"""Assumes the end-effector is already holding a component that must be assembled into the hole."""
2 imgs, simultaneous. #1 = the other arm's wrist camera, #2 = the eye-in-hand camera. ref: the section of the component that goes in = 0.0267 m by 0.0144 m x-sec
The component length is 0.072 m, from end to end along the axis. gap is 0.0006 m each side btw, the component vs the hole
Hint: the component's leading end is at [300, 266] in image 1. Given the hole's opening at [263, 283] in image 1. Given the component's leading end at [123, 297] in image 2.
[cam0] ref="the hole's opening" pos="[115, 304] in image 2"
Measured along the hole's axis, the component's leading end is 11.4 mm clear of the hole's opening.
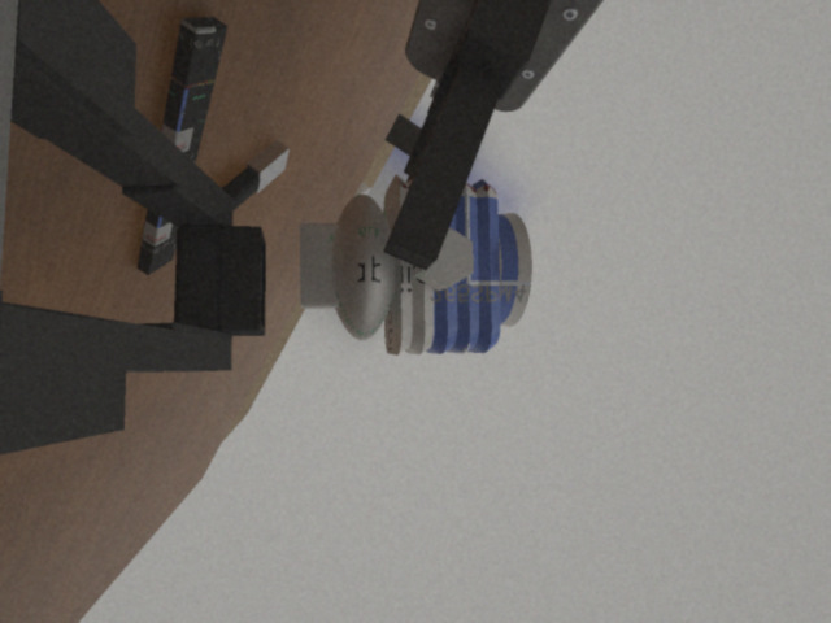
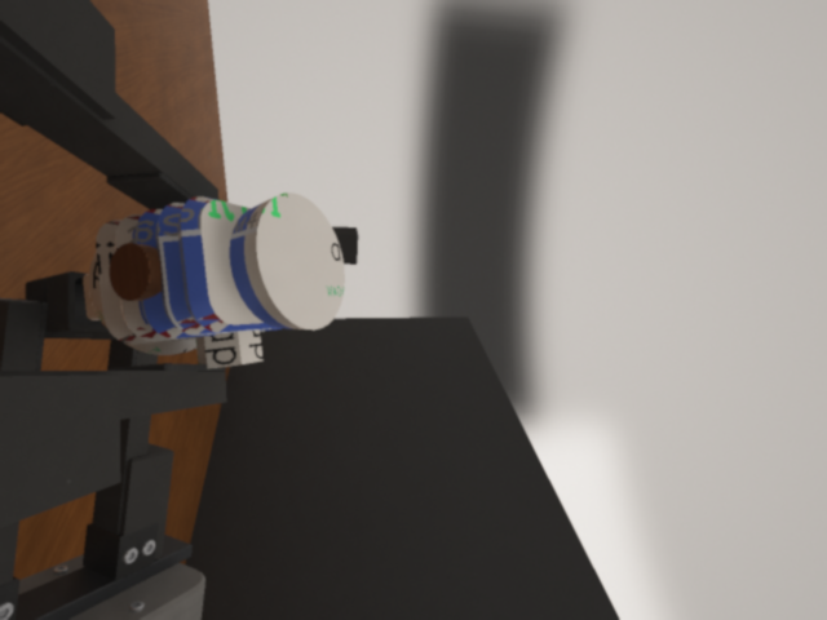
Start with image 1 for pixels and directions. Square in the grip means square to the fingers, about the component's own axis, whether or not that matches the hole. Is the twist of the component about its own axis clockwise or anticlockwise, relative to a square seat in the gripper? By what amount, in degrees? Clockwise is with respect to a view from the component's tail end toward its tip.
6° anticlockwise
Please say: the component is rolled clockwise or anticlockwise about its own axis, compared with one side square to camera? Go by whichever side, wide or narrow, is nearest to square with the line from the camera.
clockwise
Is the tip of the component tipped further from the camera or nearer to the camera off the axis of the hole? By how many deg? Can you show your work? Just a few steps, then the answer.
Tip at [300, 266]
50 mm back along its center line: [448, 269]
If it were straight, that would be at [448, 269]
The difference has a component of 0.0 px nearer to the camera
At about 0.83 px/mm, that's 0.0 / 0.83 = 0.0 mm
Its tail end leans asin(0.0 / 50) = 0° that way
=> 0°
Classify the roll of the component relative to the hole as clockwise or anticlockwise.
anticlockwise
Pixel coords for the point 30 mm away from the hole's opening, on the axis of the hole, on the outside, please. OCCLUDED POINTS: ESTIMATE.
[358, 284]
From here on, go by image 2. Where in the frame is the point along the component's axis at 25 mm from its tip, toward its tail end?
[179, 286]
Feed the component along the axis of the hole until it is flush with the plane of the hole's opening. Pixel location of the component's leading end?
[100, 302]
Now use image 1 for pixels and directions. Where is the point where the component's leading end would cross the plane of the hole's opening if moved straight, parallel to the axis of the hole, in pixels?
[263, 266]
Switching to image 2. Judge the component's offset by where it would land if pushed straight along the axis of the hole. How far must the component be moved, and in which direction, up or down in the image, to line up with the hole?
1.8 mm down
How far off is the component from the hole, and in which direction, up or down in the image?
1.8 mm up
